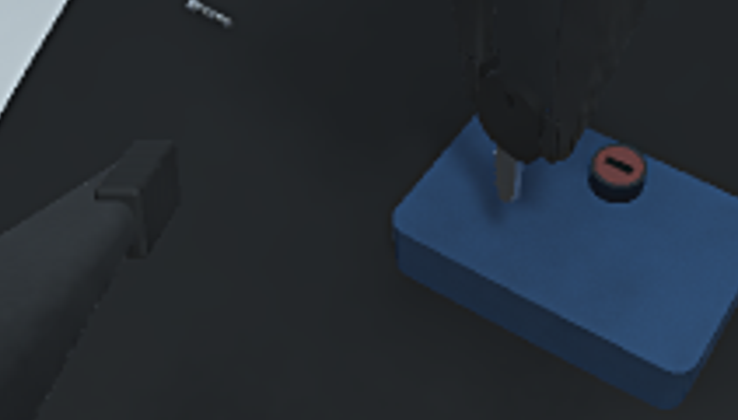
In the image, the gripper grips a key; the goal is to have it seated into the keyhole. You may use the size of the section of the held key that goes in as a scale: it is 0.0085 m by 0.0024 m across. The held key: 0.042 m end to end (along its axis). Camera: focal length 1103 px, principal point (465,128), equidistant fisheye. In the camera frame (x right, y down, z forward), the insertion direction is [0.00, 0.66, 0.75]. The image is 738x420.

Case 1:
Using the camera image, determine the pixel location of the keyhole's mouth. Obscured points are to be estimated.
(619,165)
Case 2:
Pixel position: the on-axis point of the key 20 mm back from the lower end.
(509,146)
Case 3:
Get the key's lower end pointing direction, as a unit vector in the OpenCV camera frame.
[-0.04, 0.70, 0.71]
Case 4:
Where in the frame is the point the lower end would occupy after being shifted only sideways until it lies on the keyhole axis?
(625,124)
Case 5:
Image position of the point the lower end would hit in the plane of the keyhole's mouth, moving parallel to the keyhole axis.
(502,236)
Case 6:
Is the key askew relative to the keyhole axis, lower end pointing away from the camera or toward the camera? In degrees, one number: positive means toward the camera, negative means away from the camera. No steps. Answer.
3
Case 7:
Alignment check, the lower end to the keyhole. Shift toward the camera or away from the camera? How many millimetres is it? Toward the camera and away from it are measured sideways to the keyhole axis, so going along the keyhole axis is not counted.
Away, 31 mm
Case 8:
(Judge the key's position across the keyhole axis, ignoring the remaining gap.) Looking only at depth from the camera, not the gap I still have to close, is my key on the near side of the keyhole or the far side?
It's on the near side.
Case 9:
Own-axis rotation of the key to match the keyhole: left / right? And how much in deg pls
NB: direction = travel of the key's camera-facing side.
Hard to tell from this view: probably between 4° left and 34° right. A closer look or another angle would help.
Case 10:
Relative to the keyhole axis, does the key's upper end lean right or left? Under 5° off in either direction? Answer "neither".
neither
